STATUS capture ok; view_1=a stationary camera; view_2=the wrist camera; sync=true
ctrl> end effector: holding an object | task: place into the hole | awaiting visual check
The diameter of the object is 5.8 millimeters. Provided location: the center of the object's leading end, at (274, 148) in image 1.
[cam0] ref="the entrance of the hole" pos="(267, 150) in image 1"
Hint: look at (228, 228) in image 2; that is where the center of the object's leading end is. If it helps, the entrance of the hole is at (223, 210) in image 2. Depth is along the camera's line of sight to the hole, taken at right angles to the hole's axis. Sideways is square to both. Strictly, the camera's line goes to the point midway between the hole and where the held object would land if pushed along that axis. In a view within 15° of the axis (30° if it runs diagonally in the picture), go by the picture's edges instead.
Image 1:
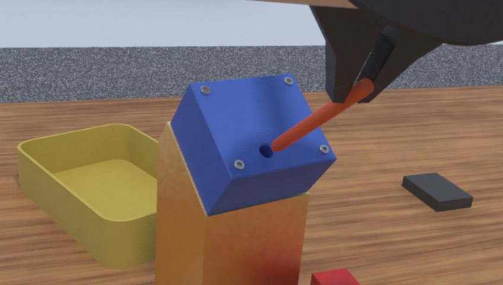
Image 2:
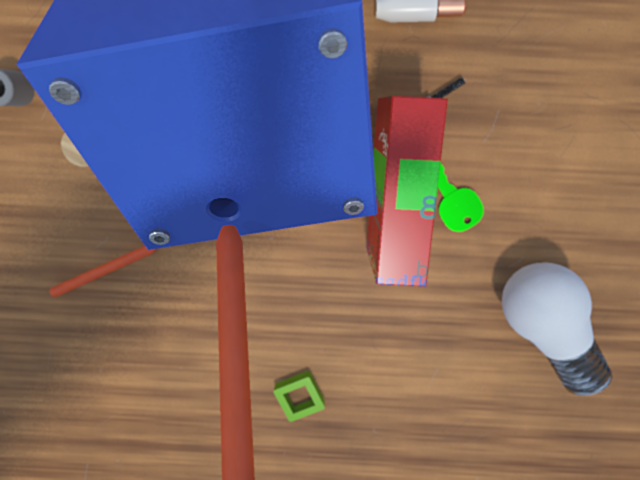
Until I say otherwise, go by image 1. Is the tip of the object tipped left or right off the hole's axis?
Left
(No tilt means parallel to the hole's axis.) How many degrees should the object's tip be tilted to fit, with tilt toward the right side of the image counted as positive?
11°
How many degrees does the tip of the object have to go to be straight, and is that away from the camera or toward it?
8°, toward the camera
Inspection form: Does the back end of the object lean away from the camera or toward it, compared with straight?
The back end leans 8° toward the camera.
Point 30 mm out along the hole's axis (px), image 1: (296, 111)
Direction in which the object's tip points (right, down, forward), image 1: [-0.46, 0.33, 0.82]
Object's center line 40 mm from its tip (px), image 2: (236, 416)
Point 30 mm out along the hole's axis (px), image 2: (216, 327)
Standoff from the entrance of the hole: 4 mm
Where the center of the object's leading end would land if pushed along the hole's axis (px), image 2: (229, 214)
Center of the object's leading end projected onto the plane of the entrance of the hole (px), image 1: (270, 153)
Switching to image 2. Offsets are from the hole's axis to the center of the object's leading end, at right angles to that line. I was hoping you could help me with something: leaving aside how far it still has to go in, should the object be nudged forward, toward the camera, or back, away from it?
forward
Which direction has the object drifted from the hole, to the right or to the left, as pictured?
It has drifted to the right.
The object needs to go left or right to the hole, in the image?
Left
